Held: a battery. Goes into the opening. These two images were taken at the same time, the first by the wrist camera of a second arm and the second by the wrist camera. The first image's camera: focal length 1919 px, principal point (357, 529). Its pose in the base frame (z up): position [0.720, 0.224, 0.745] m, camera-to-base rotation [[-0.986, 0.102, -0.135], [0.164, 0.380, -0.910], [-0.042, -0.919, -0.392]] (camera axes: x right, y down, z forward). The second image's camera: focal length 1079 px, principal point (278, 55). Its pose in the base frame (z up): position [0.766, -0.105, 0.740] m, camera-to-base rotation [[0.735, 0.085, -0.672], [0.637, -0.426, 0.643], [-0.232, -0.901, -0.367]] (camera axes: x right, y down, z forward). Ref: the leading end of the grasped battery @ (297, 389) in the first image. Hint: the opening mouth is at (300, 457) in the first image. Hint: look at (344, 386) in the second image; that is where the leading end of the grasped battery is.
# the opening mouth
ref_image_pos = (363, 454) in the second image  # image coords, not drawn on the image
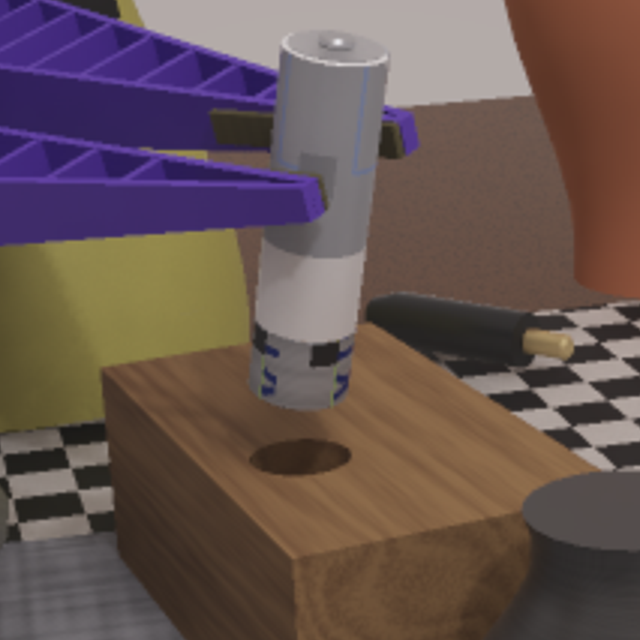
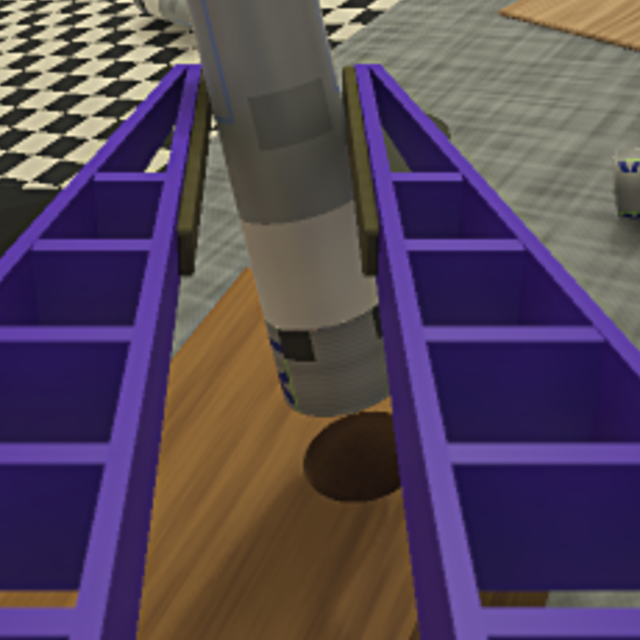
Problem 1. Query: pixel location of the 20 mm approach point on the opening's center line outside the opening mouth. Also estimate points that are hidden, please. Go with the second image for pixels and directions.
(327, 319)

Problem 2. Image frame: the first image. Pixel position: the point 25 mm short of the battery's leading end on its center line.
(316, 225)

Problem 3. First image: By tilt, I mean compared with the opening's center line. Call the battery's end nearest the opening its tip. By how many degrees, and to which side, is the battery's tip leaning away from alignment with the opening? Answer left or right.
8.6 degrees, left

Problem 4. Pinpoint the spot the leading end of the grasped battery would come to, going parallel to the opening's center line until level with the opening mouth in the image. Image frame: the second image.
(362, 454)

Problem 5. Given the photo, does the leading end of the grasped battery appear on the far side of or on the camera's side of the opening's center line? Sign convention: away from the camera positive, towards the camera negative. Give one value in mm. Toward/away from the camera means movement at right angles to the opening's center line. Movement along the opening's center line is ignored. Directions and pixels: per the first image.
0.0

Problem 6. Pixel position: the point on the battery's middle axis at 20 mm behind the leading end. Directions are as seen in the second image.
(306, 226)

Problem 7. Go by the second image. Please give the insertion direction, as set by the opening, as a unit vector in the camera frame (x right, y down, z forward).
[0.23, 0.90, 0.37]

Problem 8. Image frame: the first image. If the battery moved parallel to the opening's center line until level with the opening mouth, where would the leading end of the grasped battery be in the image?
(301, 457)

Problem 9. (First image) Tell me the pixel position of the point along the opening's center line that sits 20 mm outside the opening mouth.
(293, 324)

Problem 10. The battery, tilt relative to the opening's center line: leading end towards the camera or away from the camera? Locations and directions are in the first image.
Away
